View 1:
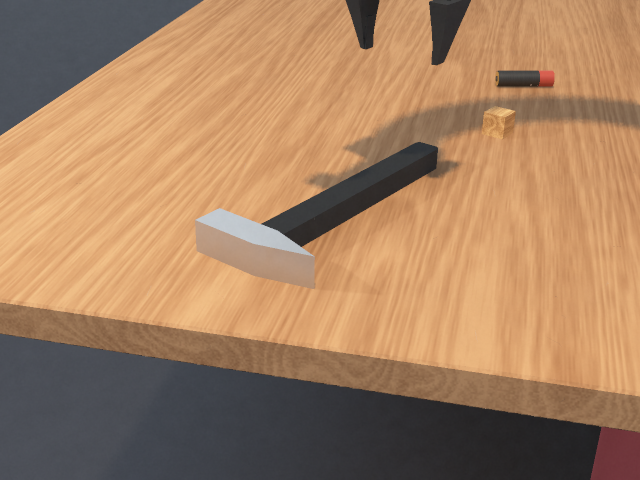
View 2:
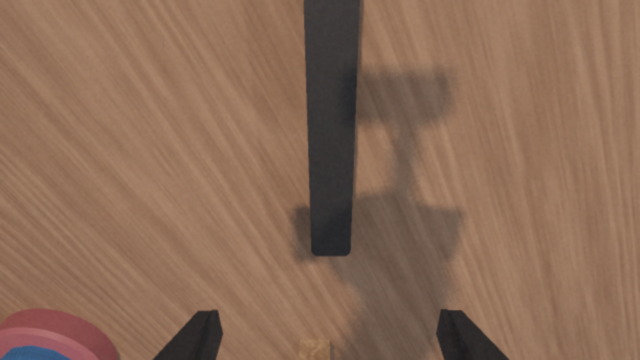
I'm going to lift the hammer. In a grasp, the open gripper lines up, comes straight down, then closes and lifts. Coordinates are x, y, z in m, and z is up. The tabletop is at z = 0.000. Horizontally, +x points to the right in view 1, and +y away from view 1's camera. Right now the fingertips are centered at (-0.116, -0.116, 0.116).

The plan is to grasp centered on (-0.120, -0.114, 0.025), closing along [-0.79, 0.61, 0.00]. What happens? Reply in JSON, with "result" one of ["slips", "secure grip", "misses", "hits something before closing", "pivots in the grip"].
{"result": "misses"}
